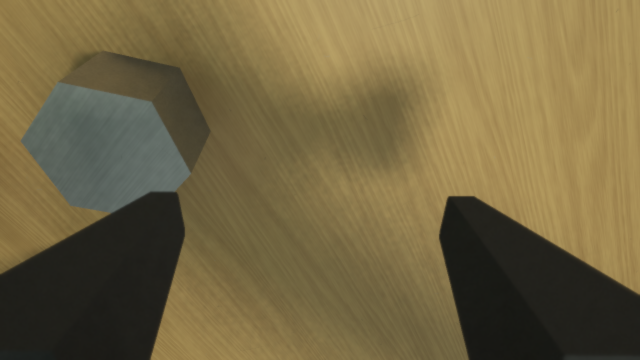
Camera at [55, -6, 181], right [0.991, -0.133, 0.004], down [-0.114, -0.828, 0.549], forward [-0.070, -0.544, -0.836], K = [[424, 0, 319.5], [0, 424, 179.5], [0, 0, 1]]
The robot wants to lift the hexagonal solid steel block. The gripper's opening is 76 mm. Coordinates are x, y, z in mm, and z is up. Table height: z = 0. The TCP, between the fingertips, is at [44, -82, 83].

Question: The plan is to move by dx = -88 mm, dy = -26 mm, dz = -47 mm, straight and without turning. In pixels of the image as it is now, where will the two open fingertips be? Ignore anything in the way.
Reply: [31, 215] and [208, 218]

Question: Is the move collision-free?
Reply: Yes.
